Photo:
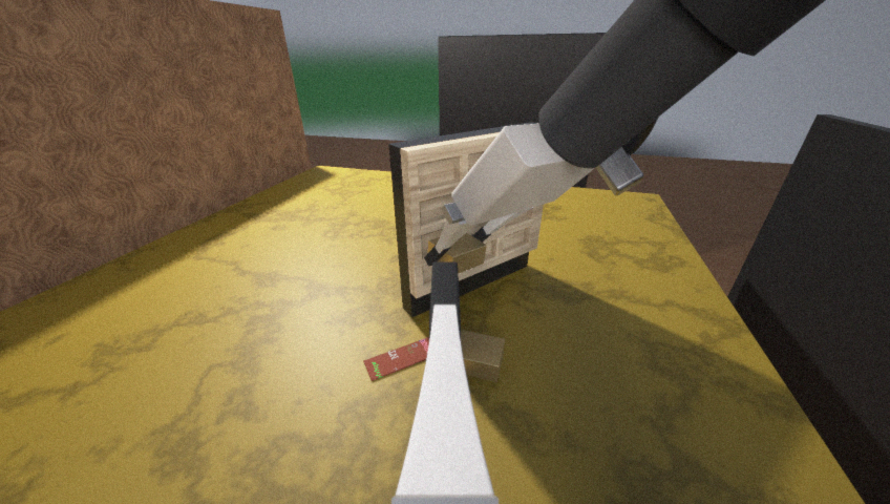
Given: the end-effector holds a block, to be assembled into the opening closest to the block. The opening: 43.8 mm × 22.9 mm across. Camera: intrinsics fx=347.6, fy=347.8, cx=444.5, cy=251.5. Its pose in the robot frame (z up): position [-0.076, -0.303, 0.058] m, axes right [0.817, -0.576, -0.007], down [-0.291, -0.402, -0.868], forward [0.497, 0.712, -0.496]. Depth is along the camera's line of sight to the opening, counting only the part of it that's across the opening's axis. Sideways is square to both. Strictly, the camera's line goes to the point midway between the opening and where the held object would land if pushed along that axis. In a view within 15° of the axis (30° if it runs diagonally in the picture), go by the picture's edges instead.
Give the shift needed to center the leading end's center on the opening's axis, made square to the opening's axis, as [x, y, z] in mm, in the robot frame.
[3.7, 0.0, -1.9]
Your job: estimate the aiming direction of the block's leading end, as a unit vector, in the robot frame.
[-0.07, 1.00, 0.06]
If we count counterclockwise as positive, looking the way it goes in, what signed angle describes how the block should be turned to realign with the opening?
4°
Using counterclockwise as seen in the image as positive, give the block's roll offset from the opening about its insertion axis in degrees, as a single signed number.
-4
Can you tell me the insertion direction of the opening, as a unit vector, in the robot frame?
[0.00, 1.00, 0.00]
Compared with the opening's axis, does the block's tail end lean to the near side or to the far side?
far side
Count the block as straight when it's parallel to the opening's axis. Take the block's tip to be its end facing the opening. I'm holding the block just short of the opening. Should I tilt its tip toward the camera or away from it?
Away from the camera.
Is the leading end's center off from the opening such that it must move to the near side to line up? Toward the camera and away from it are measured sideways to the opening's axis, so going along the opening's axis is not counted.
no
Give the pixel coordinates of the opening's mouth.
x=442, y=241
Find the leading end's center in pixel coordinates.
x=444, y=244
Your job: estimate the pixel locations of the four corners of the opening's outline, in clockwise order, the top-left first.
x=422, y=236, x=460, y=225, x=459, y=245, x=423, y=257
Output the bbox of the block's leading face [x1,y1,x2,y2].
[427, 230, 461, 258]
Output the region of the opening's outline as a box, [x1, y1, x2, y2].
[422, 225, 460, 257]
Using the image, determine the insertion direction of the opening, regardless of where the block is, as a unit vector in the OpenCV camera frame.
[-0.58, -0.40, 0.71]
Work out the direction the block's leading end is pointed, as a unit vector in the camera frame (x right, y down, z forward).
[-0.63, -0.44, 0.64]
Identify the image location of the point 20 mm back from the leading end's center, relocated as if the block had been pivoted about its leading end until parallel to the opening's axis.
x=457, y=252
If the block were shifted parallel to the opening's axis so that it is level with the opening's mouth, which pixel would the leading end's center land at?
x=439, y=240
